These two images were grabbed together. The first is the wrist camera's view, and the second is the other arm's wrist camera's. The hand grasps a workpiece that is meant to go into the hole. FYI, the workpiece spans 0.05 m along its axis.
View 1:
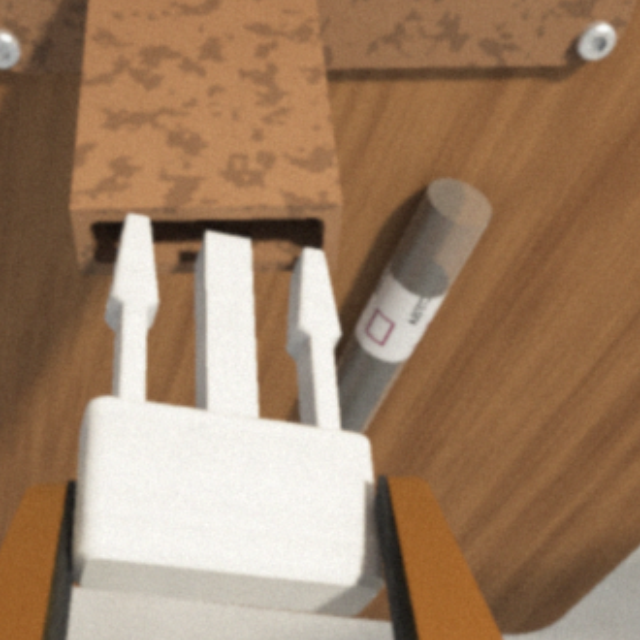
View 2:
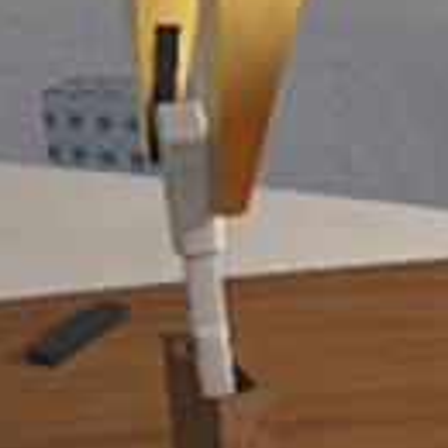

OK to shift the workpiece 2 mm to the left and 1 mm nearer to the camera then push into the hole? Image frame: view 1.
No. Swing the workpiece's back end 3 degrees nearer to the camera, pivoting on its tip. Roll it 15 degrees anticlockwise, as seen from its back end. Then make that move, and push it straight in.
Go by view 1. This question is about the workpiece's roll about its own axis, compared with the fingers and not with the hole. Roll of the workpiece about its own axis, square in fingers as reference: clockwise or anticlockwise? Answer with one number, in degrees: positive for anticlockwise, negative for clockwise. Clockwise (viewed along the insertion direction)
-16
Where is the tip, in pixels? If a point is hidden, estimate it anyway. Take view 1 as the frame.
(222, 249)
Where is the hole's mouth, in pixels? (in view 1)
(207, 241)
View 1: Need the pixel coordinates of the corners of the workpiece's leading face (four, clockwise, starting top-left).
(127, 213), (324, 251), (309, 283), (118, 248)
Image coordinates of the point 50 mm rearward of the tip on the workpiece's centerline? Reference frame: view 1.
(230, 584)
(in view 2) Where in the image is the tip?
(212, 364)
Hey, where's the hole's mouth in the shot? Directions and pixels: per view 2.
(214, 360)
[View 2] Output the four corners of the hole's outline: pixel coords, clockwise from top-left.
(174, 335), (205, 328), (259, 388), (225, 396)
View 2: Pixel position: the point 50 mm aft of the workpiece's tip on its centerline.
(181, 125)
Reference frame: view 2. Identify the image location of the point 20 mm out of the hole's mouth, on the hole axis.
(208, 269)
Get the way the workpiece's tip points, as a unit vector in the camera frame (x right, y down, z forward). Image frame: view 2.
[0.10, 0.86, 0.50]
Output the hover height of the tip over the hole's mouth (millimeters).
0 mm
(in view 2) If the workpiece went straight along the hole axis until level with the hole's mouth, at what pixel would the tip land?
(212, 365)
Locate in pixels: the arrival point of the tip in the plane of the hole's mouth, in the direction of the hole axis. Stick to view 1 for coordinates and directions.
(222, 248)
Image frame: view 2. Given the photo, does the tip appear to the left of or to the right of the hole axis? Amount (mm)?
Left, 1 mm
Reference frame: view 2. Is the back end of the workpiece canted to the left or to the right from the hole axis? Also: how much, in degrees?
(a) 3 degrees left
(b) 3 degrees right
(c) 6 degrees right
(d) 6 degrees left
a
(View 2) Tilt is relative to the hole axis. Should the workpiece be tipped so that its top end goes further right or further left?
right
